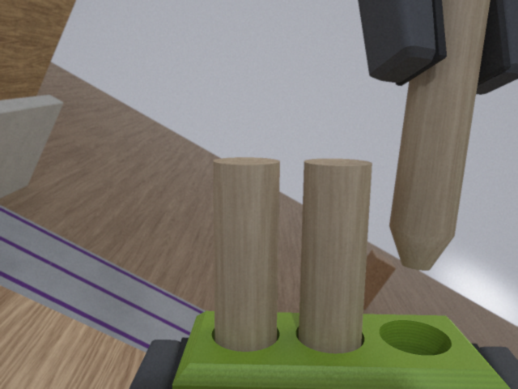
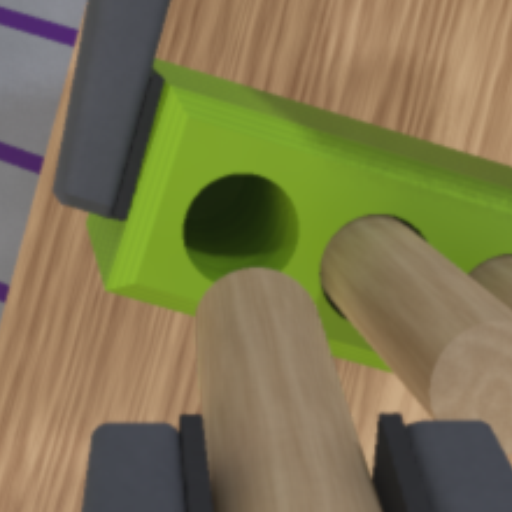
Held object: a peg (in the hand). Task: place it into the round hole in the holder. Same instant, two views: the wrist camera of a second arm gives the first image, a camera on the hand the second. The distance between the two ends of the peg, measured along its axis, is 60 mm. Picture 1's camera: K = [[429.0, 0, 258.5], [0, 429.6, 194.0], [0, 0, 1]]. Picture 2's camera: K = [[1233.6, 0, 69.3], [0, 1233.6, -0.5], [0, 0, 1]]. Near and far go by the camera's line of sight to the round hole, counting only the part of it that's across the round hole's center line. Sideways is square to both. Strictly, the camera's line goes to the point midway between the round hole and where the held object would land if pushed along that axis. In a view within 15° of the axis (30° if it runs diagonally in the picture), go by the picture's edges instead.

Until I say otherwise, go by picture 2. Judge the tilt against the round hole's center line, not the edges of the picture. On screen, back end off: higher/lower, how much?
Lower, 4°
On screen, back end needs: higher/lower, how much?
Higher, 4°
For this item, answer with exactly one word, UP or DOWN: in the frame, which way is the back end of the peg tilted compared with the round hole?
DOWN
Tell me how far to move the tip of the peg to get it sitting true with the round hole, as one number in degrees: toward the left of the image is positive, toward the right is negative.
7°
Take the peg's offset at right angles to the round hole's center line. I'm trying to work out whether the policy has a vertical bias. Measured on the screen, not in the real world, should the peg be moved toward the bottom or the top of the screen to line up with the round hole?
Top
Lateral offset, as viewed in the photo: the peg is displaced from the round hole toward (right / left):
Left
